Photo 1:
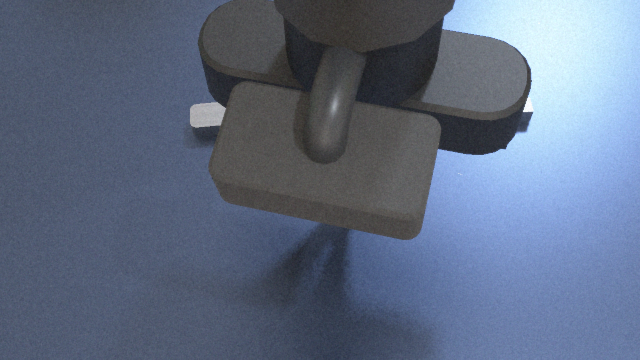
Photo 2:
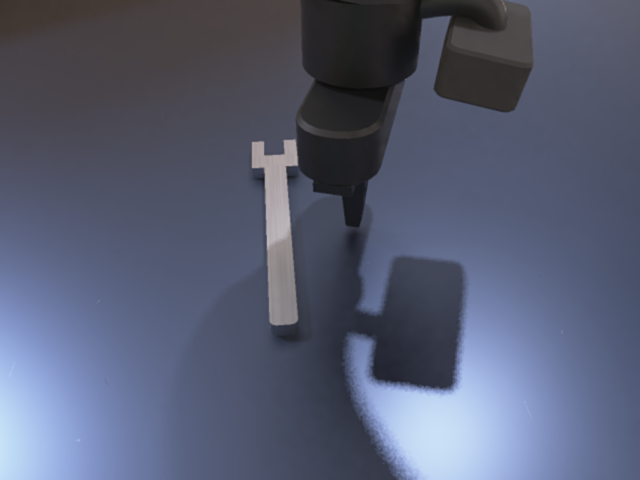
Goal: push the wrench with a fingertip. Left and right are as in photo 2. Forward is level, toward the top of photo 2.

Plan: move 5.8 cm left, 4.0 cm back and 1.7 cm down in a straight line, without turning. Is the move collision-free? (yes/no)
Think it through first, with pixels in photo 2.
Path of the gripper's tip: (353, 223) to (255, 290)
Height above the table: 0.4 cm to -1.3 cm
After 1.8 cm, a finger hits the table at (336, 240).
Answer: no
